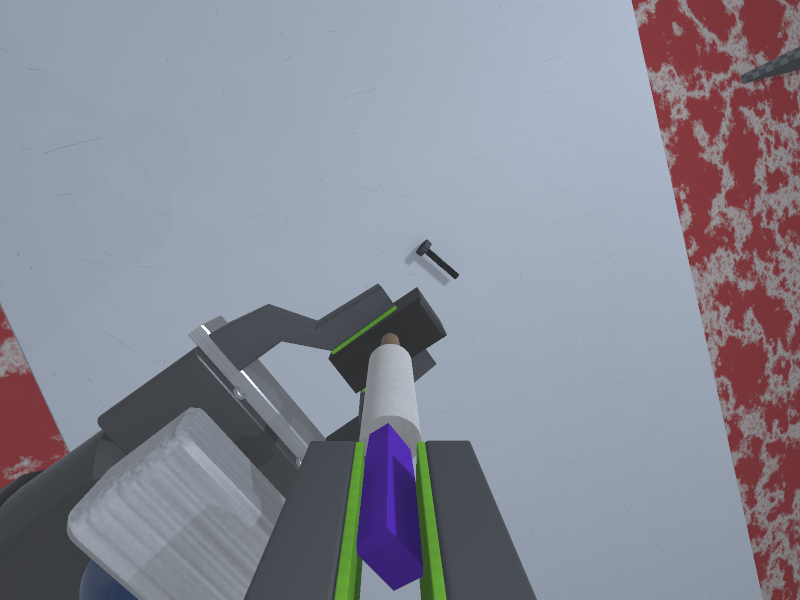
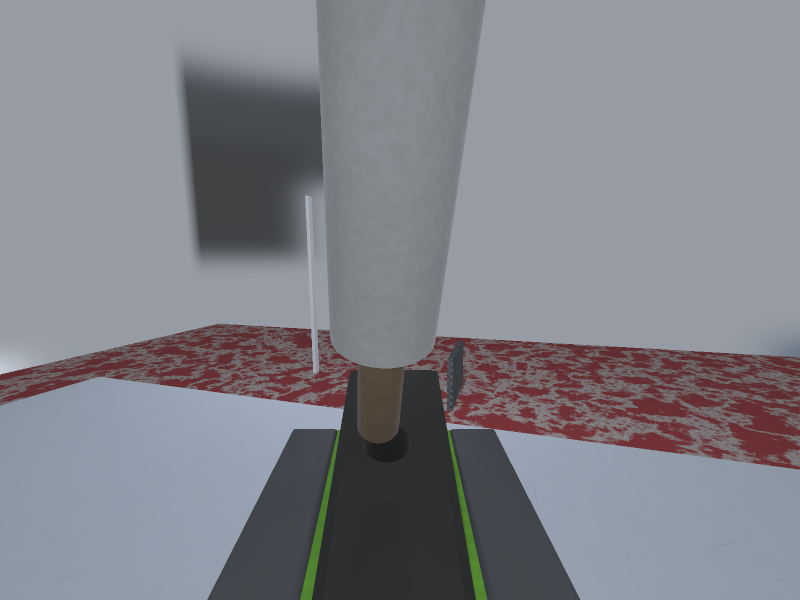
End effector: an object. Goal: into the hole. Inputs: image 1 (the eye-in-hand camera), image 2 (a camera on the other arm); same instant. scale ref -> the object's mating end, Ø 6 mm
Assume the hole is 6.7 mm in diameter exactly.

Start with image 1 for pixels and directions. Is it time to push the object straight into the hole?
No. Swing the object's rear end 3.9 degrees toward the camera, pivoting on its tip. Shift the object 1.6 mm away from the camera. Then push it straight in.
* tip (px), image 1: (390, 341)
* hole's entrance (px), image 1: (390, 343)
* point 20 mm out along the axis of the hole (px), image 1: (389, 367)
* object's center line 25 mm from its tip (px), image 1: (390, 378)
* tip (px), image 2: (378, 426)
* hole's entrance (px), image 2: (387, 442)
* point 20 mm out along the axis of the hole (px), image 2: (385, 325)
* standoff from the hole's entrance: 2.2 mm
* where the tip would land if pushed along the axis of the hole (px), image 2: (378, 437)
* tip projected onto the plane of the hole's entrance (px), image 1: (390, 338)
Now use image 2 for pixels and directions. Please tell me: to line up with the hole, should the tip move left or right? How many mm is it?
1.3 mm right
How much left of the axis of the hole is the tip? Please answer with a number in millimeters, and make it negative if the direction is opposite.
1.3
